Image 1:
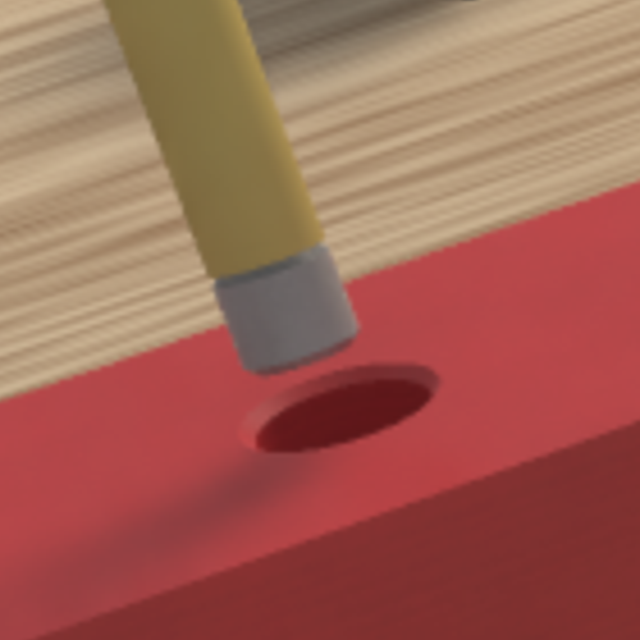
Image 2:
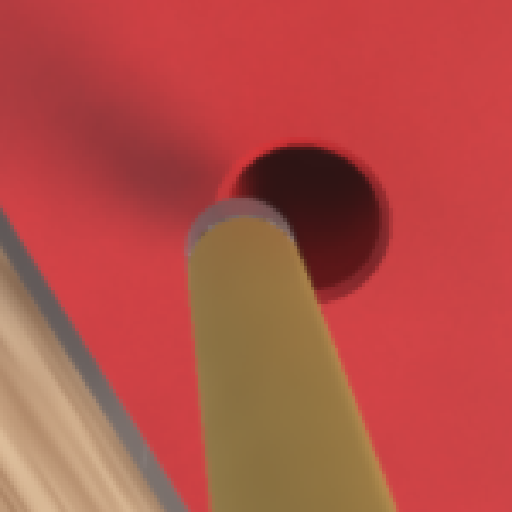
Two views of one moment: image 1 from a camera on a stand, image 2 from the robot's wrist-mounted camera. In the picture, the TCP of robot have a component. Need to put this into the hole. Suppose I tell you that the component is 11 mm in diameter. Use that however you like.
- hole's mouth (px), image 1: x=339, y=407
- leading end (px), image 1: x=305, y=358
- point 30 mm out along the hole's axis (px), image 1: x=244, y=108
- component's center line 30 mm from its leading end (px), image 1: x=187, y=46
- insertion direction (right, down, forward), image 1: [0.18, 0.88, 0.44]
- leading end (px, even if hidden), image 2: x=238, y=248
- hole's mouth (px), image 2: x=301, y=222
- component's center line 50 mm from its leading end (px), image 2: x=278, y=416
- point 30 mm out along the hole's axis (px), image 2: x=272, y=337
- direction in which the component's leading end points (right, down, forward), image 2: [-0.03, -0.26, 0.97]
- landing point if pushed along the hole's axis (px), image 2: x=247, y=223
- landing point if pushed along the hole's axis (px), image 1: x=328, y=432
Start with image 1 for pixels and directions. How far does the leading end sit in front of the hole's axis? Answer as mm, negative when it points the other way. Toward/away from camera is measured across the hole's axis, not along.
5.5
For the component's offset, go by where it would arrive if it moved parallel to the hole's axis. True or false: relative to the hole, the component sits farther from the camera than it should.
False
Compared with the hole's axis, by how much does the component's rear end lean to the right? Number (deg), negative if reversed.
-3
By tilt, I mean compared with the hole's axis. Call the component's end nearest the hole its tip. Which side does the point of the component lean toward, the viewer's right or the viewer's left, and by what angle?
The viewer's right, 3°
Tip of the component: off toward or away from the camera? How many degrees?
Toward, 12°
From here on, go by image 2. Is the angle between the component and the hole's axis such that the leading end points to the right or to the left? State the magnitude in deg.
left, 8°
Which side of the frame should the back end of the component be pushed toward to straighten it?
Left
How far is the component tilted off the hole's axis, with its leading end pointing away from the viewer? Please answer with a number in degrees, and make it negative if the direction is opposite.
9
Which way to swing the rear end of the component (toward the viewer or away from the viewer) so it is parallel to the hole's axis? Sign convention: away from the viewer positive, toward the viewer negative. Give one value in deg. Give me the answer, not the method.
9
